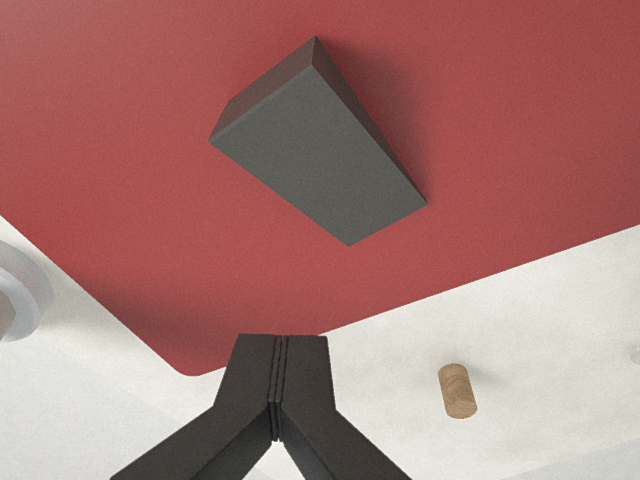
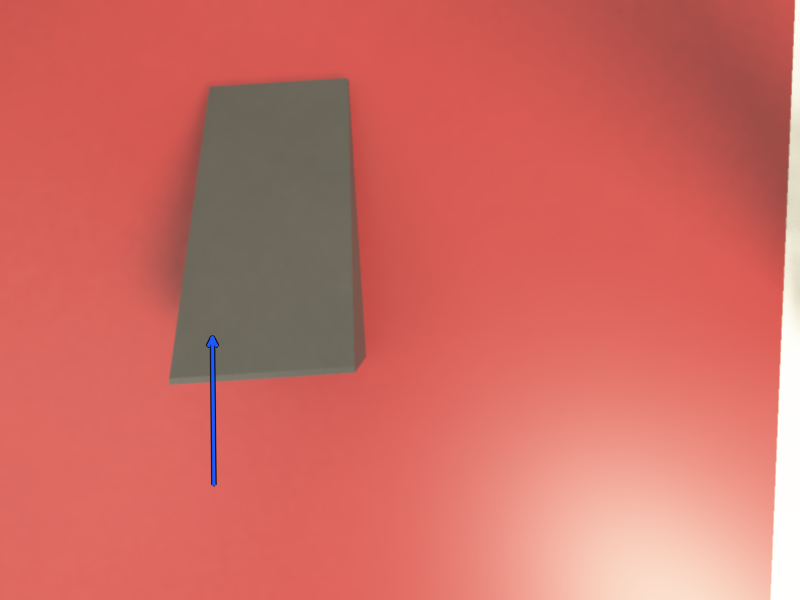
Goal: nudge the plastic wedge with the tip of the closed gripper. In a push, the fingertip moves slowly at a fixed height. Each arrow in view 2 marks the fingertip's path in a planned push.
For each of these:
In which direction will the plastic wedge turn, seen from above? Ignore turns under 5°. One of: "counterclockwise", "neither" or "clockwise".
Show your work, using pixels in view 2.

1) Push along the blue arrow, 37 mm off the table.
Center of mass: [281, 259]
Path: [213, 484] to [212, 337]
Looking along the push, its line passes 19 mm left of the center of mass.
Pushing on the left turns it clockwise.
Answer: clockwise
